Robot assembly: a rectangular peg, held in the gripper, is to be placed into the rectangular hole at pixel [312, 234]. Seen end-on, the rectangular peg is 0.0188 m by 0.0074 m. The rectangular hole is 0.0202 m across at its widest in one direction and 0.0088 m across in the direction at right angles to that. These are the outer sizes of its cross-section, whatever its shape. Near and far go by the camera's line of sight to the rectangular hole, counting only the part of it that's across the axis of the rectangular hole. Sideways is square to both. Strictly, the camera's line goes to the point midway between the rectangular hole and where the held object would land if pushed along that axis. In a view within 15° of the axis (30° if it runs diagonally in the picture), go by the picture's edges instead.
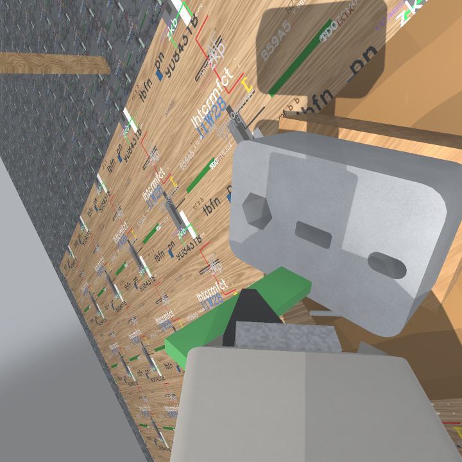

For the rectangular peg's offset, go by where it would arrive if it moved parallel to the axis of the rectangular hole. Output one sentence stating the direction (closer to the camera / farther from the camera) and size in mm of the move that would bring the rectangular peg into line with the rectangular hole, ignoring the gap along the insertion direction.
Move it 15.0 mm closer to the camera.
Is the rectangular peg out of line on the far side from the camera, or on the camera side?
On the far side from the camera, 15.0 mm.
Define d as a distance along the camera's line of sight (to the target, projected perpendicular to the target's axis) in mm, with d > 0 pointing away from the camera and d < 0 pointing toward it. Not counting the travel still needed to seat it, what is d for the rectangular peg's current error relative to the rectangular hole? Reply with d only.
15.0
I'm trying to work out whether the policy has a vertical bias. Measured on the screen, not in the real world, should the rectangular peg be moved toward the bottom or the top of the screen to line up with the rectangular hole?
Top
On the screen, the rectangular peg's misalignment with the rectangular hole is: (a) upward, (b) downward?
(b) downward
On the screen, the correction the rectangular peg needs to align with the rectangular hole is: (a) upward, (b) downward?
(a) upward
